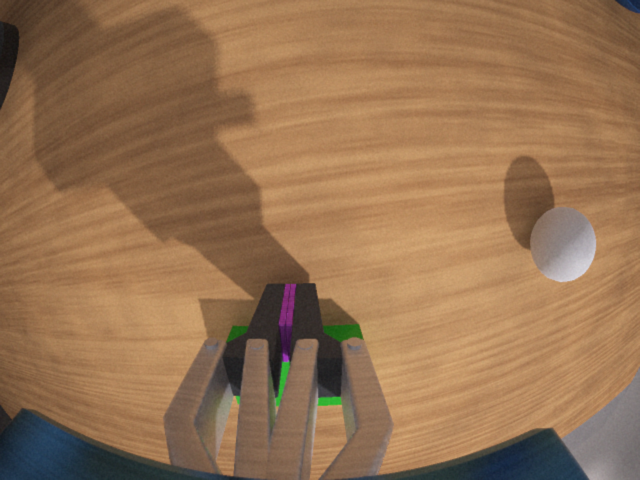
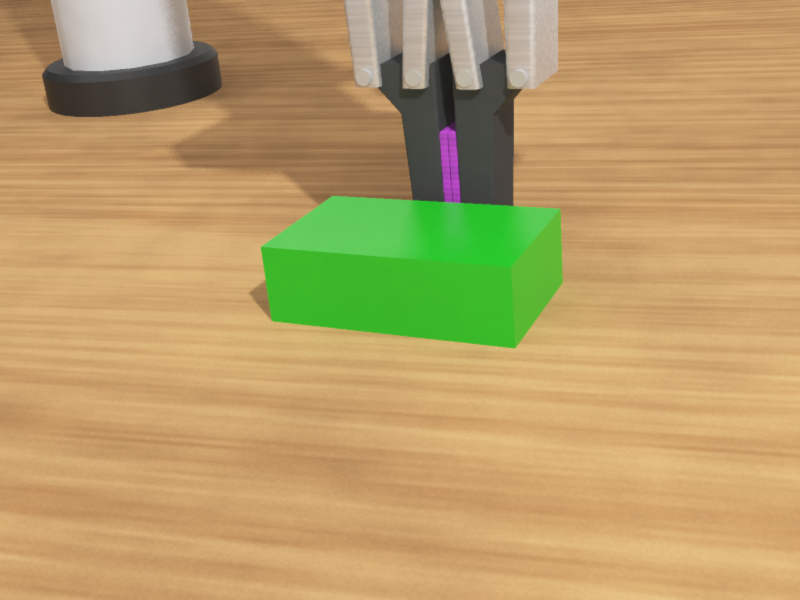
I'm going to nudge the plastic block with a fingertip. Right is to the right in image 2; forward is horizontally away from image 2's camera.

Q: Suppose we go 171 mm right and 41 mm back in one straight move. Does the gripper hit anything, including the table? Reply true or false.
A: true
